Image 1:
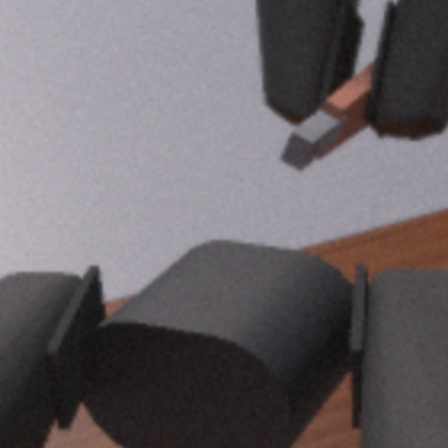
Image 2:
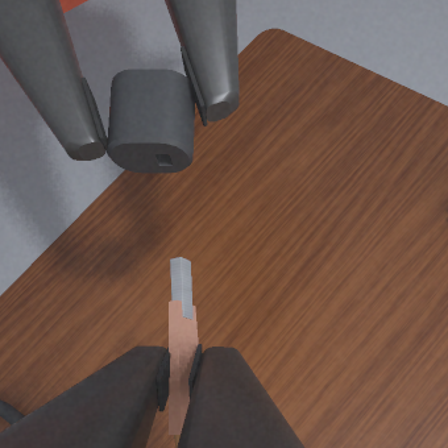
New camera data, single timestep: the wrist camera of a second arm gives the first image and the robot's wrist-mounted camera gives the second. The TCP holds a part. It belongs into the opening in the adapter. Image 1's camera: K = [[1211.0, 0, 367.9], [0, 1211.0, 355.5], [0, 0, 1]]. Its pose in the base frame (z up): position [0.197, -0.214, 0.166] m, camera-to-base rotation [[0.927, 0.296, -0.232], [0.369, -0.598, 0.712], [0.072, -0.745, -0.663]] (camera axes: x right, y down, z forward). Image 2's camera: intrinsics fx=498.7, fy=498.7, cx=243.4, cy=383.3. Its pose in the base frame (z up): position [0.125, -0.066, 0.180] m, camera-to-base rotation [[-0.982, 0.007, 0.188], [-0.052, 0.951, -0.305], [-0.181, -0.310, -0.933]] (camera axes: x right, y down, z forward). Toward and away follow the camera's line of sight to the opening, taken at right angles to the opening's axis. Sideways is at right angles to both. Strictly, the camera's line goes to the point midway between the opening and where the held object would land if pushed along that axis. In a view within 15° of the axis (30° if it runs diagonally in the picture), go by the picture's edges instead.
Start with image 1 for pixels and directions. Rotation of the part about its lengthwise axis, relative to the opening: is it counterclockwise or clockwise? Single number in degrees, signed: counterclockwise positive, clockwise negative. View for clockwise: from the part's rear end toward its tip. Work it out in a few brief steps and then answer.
Across its tip, its midline runs from (284, 145) to (307, 157)
Matched to the opening, that would run from (284, 150) to (308, 152)
So it's rolled about 25° counterclockwise
So: 25
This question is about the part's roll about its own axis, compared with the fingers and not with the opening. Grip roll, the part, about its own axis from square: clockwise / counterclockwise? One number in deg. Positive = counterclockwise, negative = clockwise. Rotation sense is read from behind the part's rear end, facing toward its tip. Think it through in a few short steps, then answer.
Across its tip, its midline runs from (284, 145) to (307, 157)
Square in the fingers, that would run from (284, 150) to (308, 152)
So it's rolled about 25° counterclockwise
So: 25
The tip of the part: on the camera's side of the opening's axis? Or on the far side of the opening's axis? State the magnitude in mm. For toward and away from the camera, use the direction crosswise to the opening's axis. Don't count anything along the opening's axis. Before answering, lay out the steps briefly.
Image 1: tip at (296, 151), opening at (241, 307)
Image 2: tip at (180, 260), opening at (163, 160)
Let g be the gap along the axis, d the offset away from image 1's camera, and s the offset downward in image 1
s ≈ -7.3 mm
In image 1 it looks 15.1 mm out along the axis: 0.61 g - 0.79 d - 0.04 s = 15.1
In image 2 it looks 17.4 mm out along the axis: 0.85 g + 0.28 d + 0.45 s = 17.4
Solving: g = 24.3 mm, d = 0.0 mm
So: 0.0 mm
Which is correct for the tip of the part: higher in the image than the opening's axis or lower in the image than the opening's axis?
Higher
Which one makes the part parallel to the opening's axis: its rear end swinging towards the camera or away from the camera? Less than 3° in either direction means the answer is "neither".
Towards
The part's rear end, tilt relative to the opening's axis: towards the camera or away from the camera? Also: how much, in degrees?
6° away
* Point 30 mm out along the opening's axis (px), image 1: (365, 184)
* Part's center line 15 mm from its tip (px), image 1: (341, 116)
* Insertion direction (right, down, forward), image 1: [-0.35, 0.47, -0.81]
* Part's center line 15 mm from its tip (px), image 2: (183, 336)
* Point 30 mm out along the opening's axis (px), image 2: (157, 296)
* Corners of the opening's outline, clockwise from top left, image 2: (155, 154), (169, 154), (172, 165), (158, 165)
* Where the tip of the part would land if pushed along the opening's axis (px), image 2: (185, 145)
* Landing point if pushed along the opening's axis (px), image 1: (181, 245)
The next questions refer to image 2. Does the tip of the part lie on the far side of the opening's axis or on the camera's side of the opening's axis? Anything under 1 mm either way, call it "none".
Camera's side
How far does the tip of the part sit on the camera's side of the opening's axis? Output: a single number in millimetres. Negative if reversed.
6.0
